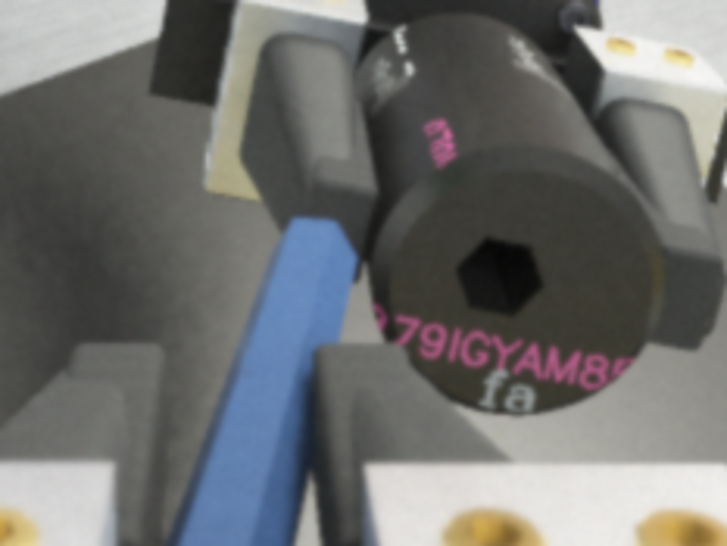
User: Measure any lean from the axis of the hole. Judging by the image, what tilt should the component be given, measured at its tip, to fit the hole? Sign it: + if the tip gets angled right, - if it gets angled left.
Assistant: -9°
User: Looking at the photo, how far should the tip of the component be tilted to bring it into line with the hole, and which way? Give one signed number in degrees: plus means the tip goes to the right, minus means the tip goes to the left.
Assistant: -9°
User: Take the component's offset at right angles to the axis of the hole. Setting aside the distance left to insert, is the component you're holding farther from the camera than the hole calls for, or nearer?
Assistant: Nearer
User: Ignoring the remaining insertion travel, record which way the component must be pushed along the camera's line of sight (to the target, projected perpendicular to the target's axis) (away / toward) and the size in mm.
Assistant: Away, 12.0 mm
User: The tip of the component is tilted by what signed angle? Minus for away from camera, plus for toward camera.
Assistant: -4°
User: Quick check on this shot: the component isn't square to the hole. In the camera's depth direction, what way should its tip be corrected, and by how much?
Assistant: Toward the camera, 4°
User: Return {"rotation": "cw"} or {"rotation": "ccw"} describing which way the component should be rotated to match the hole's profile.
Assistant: {"rotation": "cw"}
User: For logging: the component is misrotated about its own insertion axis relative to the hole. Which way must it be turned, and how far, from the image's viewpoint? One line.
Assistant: clockwise 11 degrees
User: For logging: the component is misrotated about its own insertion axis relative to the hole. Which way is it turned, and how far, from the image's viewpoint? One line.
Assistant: counterclockwise 11 degrees
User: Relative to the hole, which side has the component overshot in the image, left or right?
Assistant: Left
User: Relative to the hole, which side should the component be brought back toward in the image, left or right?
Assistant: Right
